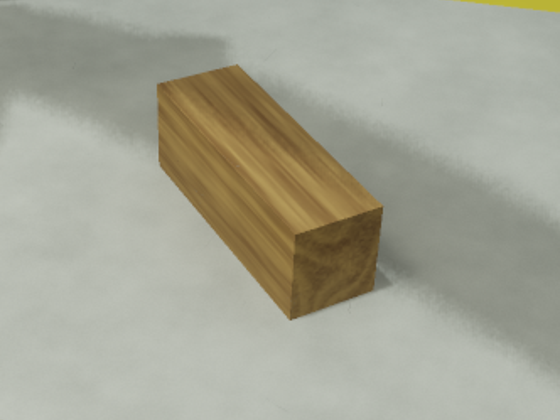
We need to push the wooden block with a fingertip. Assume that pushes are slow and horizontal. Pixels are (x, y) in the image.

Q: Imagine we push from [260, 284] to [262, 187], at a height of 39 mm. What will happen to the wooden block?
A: It slides, and turns counterclockwise by about 10° (seen from above).
